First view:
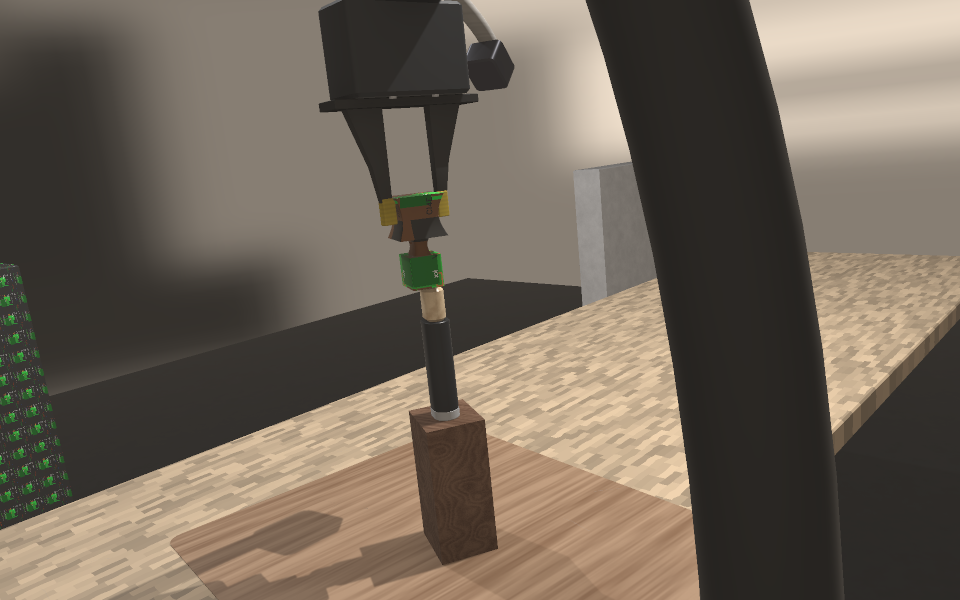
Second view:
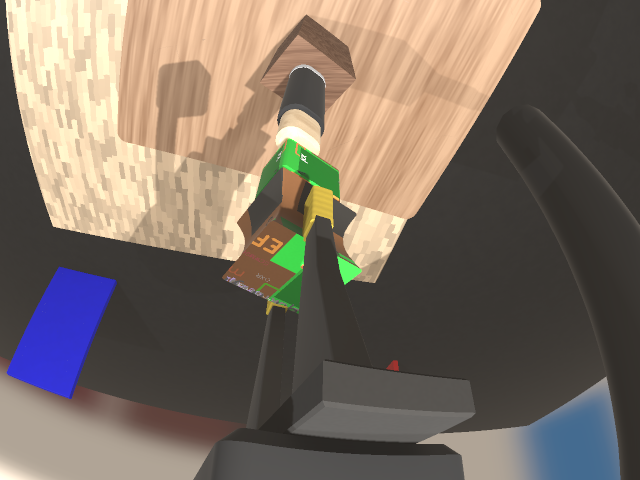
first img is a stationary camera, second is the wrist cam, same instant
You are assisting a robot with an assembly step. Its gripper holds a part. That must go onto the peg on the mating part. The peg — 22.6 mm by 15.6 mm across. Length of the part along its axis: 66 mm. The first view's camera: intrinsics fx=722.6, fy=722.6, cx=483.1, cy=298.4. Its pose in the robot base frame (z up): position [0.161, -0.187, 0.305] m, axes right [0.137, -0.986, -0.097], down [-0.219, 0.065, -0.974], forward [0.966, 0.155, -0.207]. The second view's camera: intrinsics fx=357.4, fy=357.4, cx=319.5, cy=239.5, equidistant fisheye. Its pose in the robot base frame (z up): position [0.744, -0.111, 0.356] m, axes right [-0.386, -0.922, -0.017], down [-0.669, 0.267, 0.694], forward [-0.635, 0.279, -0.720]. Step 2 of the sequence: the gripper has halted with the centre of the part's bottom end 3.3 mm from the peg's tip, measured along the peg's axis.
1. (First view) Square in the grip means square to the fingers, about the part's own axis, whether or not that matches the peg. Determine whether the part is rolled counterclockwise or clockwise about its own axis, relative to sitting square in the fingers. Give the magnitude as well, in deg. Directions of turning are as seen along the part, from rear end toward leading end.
clockwise, 17 degrees
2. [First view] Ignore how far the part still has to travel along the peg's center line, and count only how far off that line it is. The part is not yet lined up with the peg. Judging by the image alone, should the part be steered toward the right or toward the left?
Toward the right
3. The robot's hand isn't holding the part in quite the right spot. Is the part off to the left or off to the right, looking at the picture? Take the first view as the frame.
It's off to the left.
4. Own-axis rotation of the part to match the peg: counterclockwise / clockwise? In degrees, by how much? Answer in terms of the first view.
clockwise, 2 degrees
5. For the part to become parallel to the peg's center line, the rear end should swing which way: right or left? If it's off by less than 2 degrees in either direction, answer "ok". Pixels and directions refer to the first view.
ok
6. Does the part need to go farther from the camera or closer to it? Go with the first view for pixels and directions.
Farther from the camera, by 9.7 mm.
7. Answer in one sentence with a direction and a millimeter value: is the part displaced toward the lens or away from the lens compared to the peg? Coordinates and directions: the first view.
It is displaced 9.7 mm toward the lens.
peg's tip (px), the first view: [430, 286]
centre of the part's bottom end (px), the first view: [423, 285]
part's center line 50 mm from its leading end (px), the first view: [415, 216]
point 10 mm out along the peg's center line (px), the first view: [429, 273]
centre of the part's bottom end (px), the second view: [300, 170]
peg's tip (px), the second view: [297, 147]
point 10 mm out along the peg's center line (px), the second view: [296, 157]
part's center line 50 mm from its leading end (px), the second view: [292, 243]
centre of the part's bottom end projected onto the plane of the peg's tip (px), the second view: [301, 166]
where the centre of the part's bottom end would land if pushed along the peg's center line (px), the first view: [423, 290]
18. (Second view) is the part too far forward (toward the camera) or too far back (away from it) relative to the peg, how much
too far back, 10.8 mm
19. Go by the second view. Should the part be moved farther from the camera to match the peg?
No
